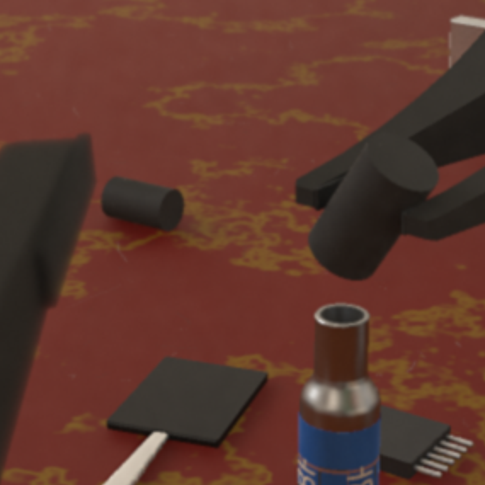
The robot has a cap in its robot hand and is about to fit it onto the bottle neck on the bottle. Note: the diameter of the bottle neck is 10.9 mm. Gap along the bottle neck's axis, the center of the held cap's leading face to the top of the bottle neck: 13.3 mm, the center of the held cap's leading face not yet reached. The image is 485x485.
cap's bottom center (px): (341, 252)
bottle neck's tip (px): (342, 314)
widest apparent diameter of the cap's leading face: 76 px
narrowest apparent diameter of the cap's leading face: 47 px
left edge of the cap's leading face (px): (307, 239)
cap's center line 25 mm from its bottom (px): (401, 163)
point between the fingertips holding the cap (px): (358, 211)
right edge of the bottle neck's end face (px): (369, 315)
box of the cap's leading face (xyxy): [307, 224, 375, 281]
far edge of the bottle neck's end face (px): (342, 303)
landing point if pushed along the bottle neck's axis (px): (340, 315)
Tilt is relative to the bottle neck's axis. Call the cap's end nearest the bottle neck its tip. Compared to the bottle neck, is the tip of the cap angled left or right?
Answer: Left.
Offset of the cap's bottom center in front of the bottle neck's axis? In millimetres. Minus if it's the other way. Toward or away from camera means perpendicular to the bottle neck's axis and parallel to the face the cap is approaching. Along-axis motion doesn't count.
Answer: 0.3
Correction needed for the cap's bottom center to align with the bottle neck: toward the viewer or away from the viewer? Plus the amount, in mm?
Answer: away, 0.3 mm
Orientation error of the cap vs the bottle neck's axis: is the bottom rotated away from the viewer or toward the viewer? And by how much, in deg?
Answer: away, 21.1°
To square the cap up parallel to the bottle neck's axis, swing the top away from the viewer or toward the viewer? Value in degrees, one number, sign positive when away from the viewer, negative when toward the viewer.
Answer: 21.1
